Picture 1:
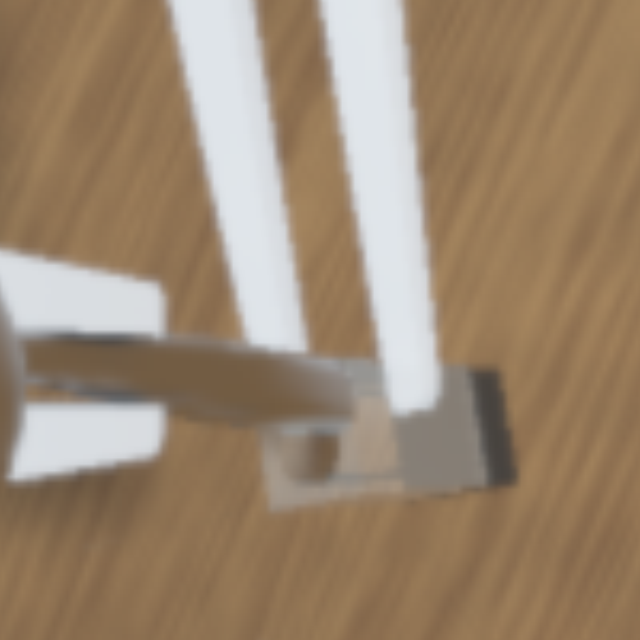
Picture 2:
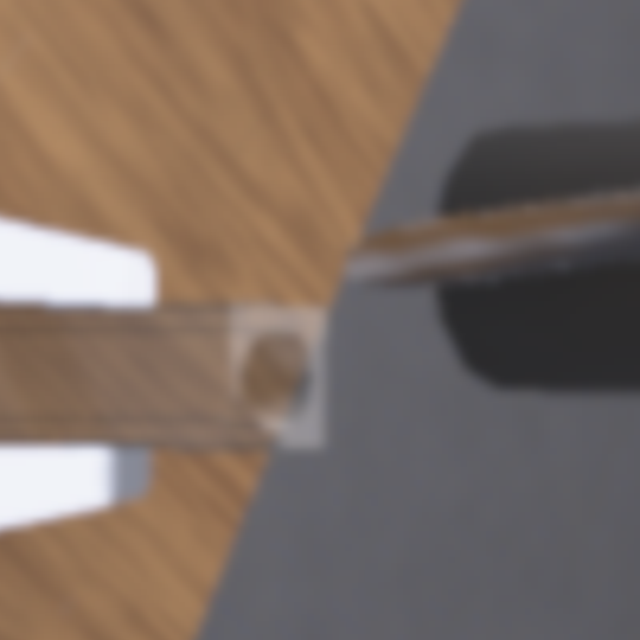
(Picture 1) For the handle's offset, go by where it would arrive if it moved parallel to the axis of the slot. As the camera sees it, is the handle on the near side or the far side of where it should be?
the near side
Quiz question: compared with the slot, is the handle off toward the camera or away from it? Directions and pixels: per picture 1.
Toward it
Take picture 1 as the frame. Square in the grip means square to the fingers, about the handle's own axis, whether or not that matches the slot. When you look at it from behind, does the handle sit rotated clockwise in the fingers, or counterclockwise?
counterclockwise
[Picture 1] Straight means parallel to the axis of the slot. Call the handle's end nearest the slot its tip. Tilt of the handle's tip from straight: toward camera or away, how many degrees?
Away, 6.4°
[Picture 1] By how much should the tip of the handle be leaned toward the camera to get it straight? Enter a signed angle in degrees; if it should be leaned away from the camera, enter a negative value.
6.4°
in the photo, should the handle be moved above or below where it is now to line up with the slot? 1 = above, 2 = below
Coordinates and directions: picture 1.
2
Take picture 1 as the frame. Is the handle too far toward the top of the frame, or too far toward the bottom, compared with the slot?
Too far toward the top
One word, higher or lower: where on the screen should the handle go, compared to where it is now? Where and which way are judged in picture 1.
lower
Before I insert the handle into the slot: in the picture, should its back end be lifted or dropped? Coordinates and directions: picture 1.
Dropped
